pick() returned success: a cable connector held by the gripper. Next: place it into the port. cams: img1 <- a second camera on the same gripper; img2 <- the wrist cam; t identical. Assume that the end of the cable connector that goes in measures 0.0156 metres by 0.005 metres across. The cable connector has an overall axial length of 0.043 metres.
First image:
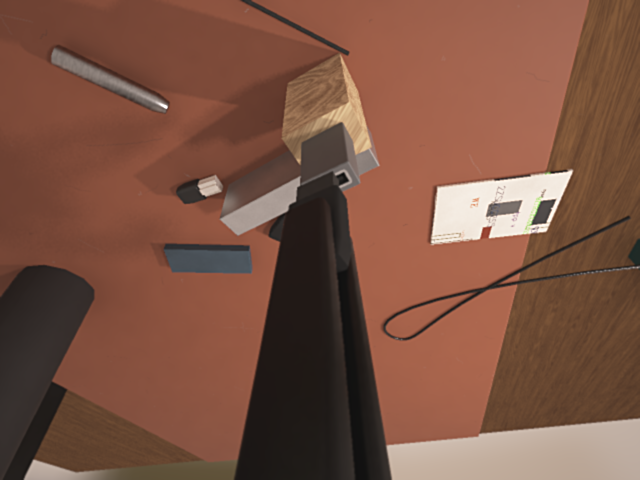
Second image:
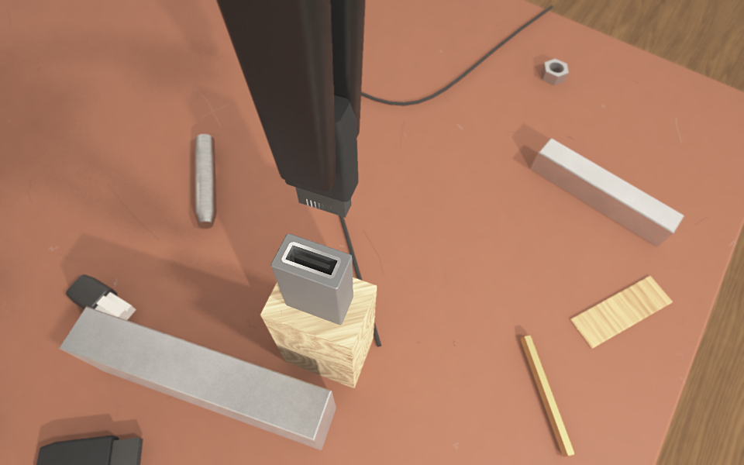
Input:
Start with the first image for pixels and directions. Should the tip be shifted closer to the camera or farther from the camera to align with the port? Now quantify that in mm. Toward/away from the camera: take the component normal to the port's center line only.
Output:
Farther, 11.8 mm
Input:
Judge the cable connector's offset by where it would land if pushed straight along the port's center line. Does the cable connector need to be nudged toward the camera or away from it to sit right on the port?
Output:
Away from it
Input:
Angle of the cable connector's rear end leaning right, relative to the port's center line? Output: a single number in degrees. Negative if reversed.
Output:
-1
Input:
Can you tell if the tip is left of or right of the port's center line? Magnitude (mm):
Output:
Left, 5.1 mm
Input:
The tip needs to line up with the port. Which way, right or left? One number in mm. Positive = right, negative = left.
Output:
5.1
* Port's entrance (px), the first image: (330, 184)
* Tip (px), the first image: (317, 183)
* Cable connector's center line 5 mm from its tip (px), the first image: (317, 191)
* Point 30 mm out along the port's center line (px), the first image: (333, 231)
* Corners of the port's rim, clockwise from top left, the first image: (311, 187), (344, 171), (349, 181), (317, 196)
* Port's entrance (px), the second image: (311, 259)
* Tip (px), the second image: (325, 204)
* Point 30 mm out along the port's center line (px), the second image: (301, 211)
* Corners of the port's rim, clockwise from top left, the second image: (292, 244), (337, 260), (331, 275), (285, 259)
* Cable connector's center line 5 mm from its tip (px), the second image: (323, 195)
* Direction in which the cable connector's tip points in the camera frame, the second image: [0.00, 0.50, 0.86]
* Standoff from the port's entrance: 15.3 mm
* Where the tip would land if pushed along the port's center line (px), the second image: (328, 228)
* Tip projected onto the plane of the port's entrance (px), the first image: (317, 161)
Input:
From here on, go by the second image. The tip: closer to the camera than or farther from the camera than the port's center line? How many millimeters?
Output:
Farther, 10.7 mm
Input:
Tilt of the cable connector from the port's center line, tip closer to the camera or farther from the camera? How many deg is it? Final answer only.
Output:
Closer, 1 deg
